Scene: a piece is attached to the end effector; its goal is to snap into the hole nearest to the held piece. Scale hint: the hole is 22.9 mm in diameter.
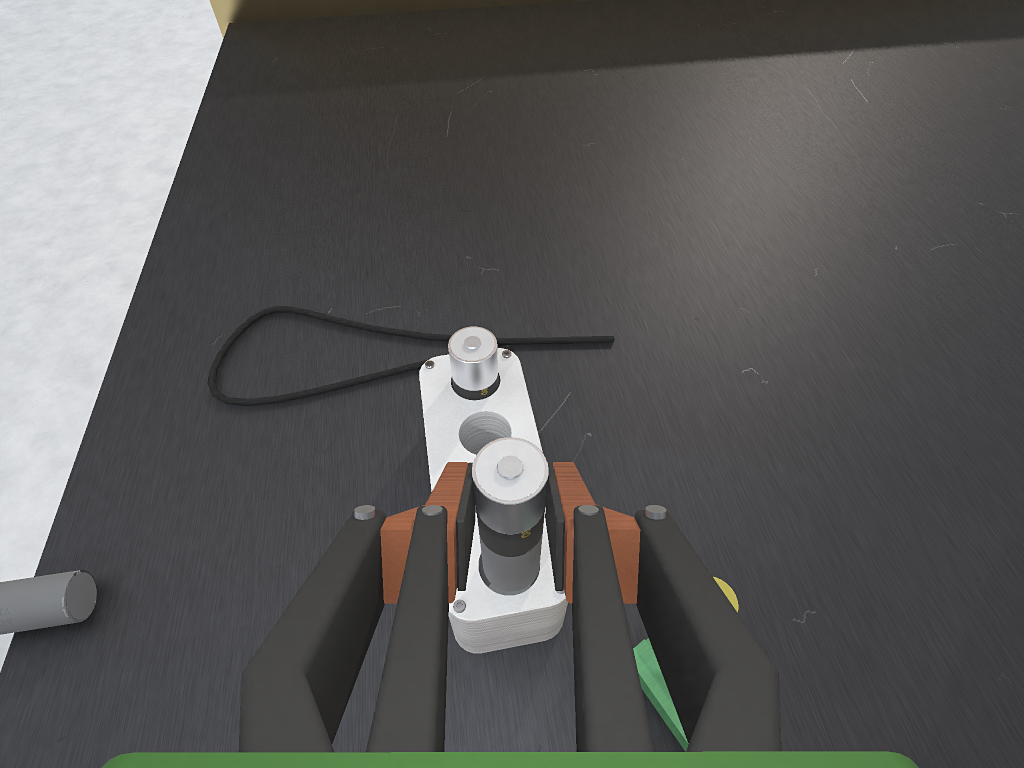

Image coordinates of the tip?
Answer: (511, 563)
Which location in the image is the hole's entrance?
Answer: (509, 564)
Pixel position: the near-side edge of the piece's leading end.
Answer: (511, 591)
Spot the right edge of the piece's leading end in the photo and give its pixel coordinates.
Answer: (539, 562)
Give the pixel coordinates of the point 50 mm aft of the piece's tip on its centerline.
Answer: (510, 501)
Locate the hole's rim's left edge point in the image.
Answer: (478, 564)
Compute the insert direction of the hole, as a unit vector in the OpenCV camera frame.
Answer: [0.00, 0.61, 0.79]
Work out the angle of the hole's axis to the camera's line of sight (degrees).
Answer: 20°
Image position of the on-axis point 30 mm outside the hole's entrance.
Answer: (508, 530)
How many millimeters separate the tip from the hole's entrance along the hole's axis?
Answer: 0.2 mm
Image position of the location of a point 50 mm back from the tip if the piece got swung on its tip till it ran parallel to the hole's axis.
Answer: (511, 502)
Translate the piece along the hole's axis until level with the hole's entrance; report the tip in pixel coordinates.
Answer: (511, 563)
